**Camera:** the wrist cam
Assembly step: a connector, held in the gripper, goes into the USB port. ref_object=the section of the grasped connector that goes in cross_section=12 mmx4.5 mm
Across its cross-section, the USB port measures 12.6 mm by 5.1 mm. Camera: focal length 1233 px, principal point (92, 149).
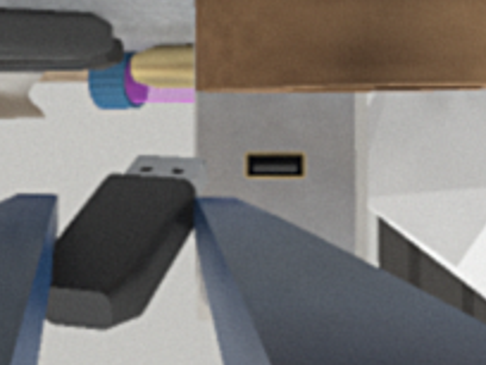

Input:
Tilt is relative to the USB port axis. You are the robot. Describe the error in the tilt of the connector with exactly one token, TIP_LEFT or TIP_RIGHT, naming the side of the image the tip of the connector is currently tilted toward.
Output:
TIP_RIGHT
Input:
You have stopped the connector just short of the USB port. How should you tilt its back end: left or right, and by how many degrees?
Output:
Right, 9°
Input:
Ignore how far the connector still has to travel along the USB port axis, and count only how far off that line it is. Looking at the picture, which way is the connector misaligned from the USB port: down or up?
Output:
Up
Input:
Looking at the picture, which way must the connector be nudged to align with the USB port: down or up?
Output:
Down
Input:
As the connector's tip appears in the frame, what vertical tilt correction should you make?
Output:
Tip tilted down
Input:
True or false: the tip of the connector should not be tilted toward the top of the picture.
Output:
True
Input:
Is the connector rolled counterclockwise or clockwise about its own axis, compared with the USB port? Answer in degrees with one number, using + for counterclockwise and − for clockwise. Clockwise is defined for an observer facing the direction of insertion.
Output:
-2
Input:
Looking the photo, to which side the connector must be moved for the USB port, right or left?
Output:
Right
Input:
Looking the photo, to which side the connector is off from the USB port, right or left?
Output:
Left
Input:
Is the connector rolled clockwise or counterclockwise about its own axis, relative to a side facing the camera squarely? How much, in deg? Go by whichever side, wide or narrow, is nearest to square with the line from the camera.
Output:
35° counterclockwise
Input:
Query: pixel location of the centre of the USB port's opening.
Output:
(275, 165)
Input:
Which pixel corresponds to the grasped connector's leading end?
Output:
(173, 167)
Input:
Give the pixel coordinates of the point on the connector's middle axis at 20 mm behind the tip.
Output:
(135, 223)
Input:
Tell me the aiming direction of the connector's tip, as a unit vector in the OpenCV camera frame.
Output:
[0.35, -0.41, 0.84]
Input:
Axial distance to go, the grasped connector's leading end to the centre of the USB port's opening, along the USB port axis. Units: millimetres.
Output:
Hard to tell from nearly end-on: about 50 to 79 mm. A look from the side would help.
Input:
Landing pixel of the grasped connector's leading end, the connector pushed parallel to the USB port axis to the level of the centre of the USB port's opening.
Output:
(223, 154)
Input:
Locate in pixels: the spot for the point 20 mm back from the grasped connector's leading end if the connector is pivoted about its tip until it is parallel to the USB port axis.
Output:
(152, 173)
